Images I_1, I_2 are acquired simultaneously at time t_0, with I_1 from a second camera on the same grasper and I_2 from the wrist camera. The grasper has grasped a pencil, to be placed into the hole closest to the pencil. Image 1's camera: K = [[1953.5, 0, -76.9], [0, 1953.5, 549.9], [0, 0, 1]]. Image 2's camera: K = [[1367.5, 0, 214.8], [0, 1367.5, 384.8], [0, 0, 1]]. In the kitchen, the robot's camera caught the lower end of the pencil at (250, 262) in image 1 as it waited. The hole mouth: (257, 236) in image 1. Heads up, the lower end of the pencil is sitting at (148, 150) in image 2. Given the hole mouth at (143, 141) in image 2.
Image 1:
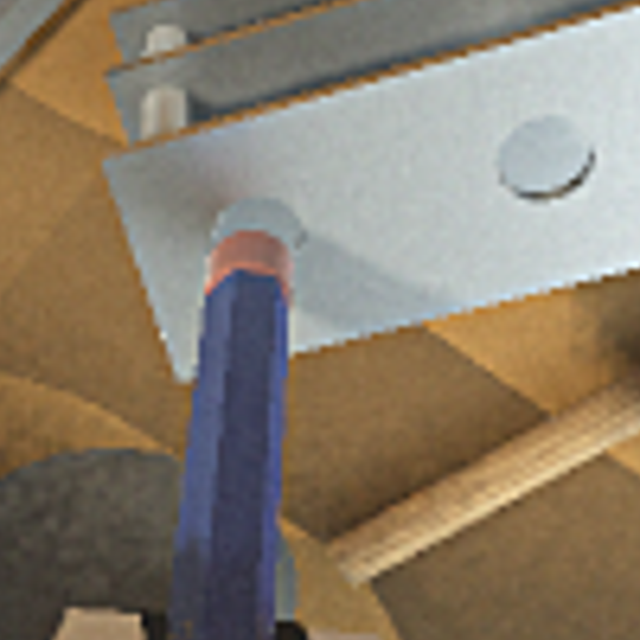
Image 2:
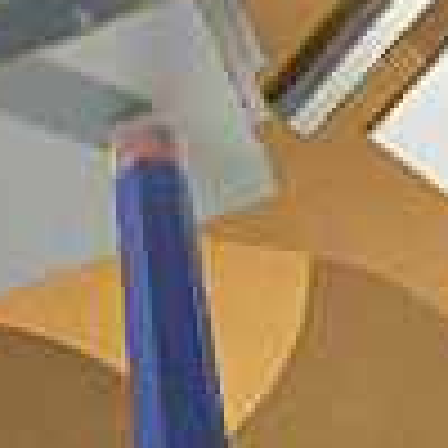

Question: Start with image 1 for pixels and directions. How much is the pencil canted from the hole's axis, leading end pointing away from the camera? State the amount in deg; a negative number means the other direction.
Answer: +1
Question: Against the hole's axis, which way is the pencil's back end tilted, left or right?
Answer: left
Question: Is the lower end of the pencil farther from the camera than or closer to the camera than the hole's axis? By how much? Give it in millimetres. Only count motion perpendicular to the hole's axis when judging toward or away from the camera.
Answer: 0.7 mm farther
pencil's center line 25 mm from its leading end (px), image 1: (239, 393)
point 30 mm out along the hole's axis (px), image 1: (268, 396)
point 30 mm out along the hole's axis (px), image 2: (137, 279)
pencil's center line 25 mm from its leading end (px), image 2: (161, 267)
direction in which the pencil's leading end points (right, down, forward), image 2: [-0.09, -0.64, 0.77]
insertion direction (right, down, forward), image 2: [-0.02, -0.63, 0.77]
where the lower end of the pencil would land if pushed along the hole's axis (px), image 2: (148, 134)
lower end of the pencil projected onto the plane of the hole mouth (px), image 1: (249, 243)
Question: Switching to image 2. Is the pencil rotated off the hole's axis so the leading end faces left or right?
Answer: left
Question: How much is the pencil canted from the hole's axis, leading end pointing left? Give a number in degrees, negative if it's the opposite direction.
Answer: +4
